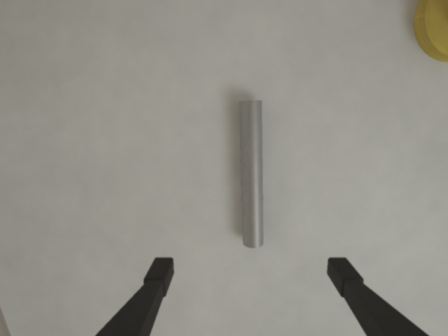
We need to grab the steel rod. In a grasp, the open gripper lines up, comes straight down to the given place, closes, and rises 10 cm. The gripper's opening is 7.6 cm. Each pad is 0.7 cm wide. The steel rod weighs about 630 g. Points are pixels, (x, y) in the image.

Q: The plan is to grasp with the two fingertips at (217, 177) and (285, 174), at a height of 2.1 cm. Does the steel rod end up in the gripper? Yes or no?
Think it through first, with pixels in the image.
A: Way in: clear.
The fingers overlap it by 0.4 cm from their tips.
They meet a corner or a slope.
That's too steep for friction to hold.
Answer: No
